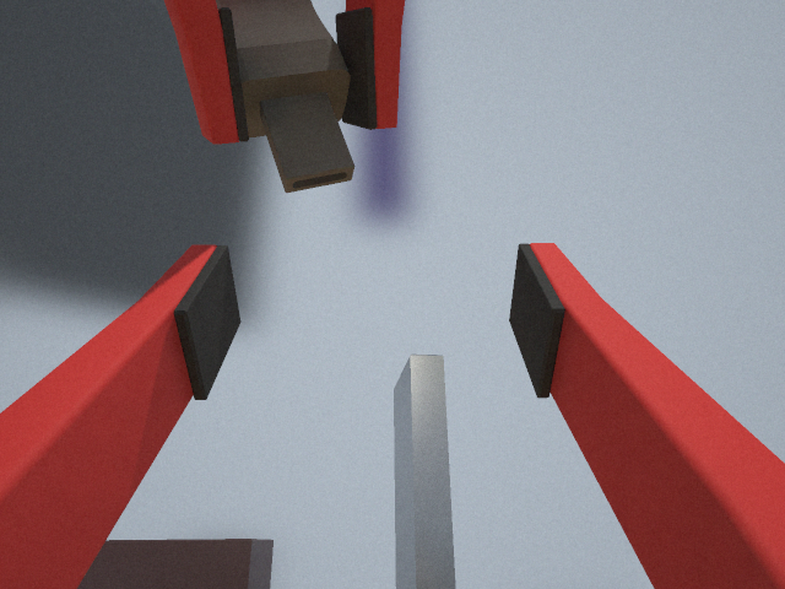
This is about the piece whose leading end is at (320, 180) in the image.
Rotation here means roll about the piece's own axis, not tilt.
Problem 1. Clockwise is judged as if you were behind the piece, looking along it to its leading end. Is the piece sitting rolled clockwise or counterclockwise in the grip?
Clockwise
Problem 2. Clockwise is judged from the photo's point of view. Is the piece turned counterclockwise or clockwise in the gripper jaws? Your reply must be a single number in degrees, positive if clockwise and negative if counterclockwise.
-5
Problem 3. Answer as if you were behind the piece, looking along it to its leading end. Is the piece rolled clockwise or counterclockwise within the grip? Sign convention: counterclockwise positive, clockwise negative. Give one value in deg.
-5
